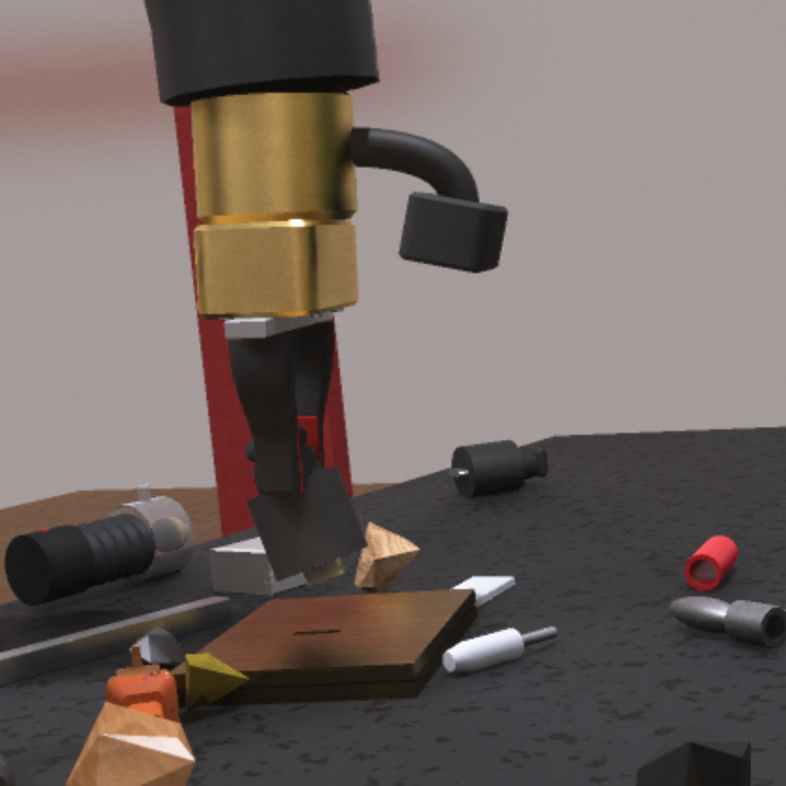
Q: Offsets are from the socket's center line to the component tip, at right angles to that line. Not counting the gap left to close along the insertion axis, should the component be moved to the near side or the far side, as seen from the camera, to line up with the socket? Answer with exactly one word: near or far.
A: near

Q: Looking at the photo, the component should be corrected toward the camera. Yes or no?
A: Yes

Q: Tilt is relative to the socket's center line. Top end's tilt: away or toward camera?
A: away

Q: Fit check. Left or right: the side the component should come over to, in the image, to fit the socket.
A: Left

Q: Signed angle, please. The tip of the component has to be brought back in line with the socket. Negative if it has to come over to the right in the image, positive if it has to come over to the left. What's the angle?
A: 15°

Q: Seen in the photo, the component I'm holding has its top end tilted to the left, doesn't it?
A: Yes

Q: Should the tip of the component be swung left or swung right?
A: It should be swung left.
